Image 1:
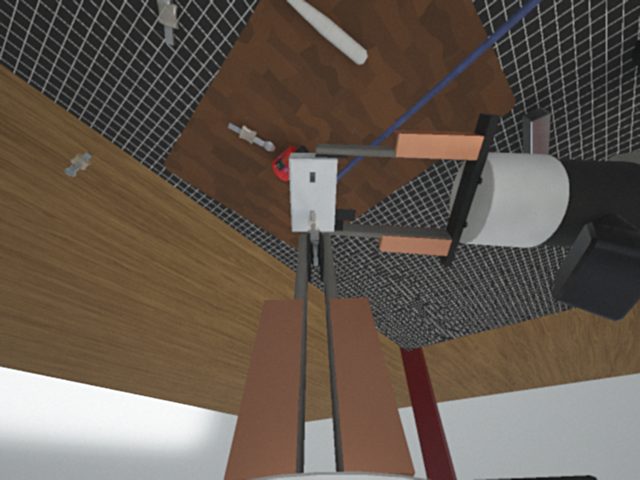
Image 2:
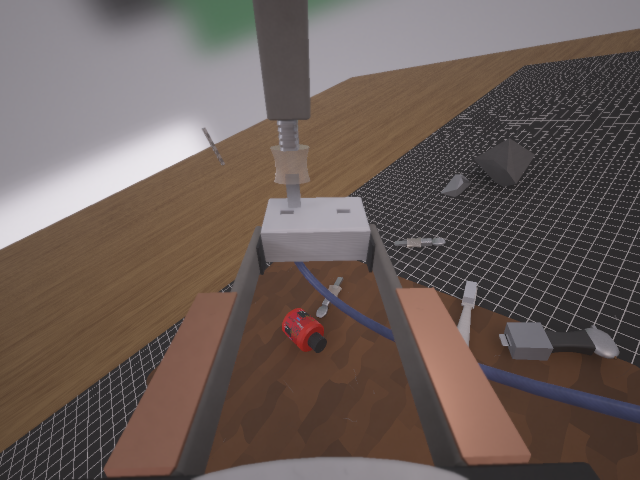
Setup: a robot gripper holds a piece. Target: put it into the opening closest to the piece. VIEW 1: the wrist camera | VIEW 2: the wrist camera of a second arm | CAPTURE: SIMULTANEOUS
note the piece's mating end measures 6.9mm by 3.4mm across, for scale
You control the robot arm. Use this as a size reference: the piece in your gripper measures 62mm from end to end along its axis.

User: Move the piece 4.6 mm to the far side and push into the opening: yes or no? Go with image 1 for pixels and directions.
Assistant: Yes. It's already straight, so go ahead.
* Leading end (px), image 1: (312, 214)
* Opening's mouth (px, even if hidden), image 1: (312, 218)
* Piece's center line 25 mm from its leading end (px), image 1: (313, 229)
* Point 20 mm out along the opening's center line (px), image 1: (312, 229)
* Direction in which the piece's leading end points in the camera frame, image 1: [-0.06, -0.50, 0.86]
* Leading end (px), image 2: (294, 206)
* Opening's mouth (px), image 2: (287, 211)
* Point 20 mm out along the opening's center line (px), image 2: (283, 179)
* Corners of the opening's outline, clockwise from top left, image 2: (280, 209), (293, 209), (293, 213), (280, 213)
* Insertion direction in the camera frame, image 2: [0.00, 0.77, 0.64]
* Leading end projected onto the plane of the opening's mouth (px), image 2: (295, 211)
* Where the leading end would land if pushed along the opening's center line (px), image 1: (312, 212)
